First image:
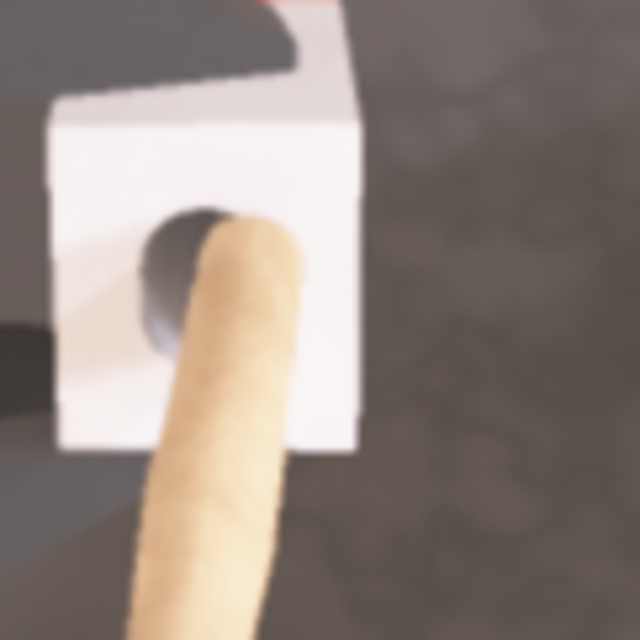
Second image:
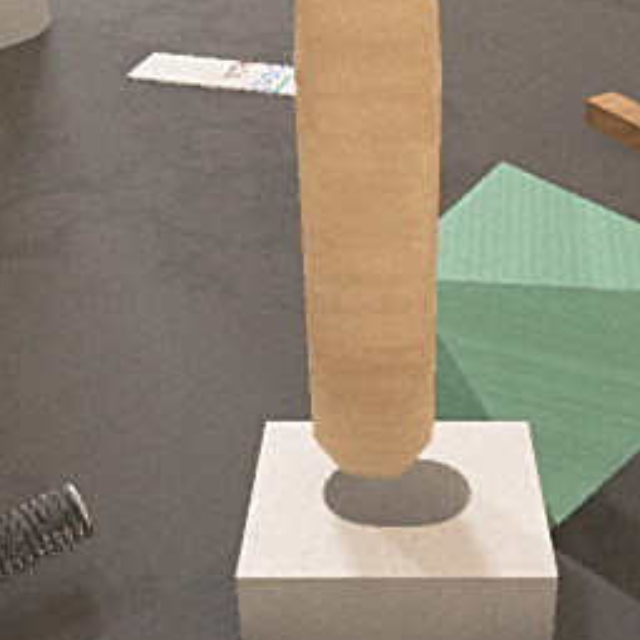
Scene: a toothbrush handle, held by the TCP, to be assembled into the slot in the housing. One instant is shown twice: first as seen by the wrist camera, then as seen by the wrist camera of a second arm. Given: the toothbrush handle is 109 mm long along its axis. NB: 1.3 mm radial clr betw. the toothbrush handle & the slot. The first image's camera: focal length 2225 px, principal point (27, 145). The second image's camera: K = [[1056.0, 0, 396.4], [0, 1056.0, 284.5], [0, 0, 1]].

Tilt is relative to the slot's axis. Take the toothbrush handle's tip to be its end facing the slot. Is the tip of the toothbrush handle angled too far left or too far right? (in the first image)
Too far right

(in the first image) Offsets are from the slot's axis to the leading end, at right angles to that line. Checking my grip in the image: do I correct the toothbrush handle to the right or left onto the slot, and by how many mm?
Left, 3.9 mm

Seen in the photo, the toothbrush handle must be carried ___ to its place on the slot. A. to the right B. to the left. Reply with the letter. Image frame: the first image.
B

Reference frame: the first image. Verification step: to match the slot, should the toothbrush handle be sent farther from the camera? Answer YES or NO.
YES

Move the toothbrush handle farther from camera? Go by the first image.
Yes

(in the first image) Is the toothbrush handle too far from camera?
No

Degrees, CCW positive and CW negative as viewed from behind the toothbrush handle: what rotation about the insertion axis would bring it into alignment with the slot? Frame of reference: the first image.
5°

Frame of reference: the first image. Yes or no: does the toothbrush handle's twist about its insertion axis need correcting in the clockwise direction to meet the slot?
No

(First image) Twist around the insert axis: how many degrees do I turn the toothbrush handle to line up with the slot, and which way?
5°, counterclockwise
